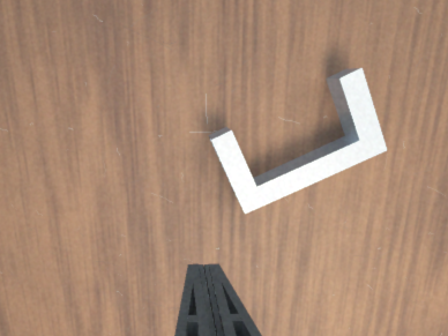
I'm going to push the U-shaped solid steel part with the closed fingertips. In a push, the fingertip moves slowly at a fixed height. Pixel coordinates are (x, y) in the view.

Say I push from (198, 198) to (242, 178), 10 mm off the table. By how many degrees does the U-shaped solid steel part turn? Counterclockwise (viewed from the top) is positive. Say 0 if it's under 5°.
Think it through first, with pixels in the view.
In the view, it goes mostly right.
The center of mass is at (298, 153).
The push's line passes through the center of mass.
Pushing right, through the center of mass, slides it with almost no turn.
Answer: 0
